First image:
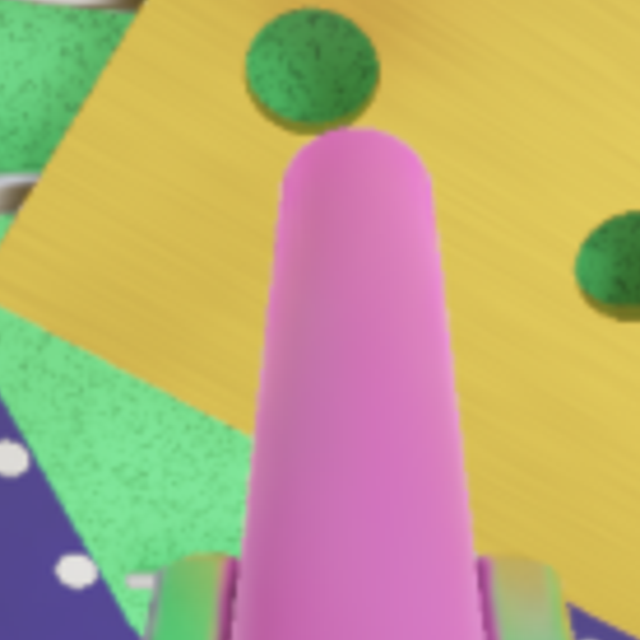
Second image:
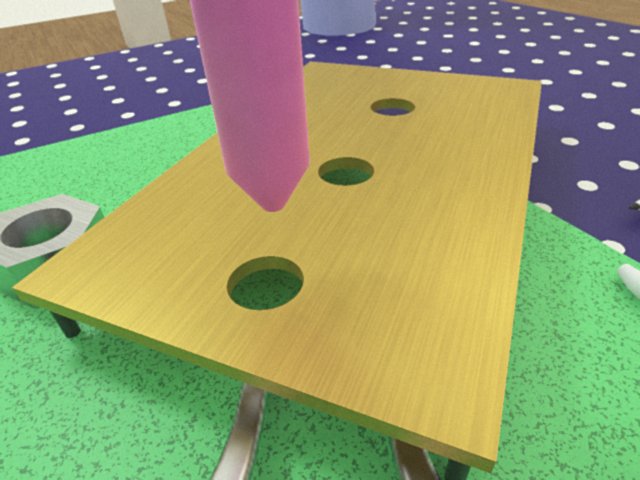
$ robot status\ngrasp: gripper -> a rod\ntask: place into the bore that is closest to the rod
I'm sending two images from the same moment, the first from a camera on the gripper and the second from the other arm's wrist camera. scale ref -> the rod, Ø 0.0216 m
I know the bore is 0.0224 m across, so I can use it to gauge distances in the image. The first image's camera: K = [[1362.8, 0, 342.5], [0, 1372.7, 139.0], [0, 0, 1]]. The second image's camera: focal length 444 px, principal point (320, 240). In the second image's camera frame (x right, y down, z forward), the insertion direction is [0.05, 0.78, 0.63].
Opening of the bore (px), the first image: (311, 73)
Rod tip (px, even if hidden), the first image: (356, 158)
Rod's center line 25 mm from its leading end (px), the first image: (356, 238)
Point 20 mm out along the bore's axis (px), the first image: (308, 122)
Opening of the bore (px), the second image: (265, 281)
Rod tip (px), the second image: (273, 205)
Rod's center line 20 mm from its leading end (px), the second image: (264, 137)
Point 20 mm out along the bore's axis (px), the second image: (255, 226)
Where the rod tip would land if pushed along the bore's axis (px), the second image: (281, 262)
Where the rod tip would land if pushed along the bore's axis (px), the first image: (356, 104)
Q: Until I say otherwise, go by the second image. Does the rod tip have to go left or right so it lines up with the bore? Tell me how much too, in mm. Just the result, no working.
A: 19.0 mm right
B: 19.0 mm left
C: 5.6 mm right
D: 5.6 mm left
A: D
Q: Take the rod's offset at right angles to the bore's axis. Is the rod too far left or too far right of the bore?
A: right
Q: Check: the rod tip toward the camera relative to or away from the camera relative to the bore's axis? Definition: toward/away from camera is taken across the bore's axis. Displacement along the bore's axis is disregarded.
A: Away
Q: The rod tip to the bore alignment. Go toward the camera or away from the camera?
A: Toward
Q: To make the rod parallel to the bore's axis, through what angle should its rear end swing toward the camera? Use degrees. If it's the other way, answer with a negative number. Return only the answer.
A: 0
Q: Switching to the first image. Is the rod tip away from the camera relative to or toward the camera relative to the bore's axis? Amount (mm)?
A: 5.1 mm away
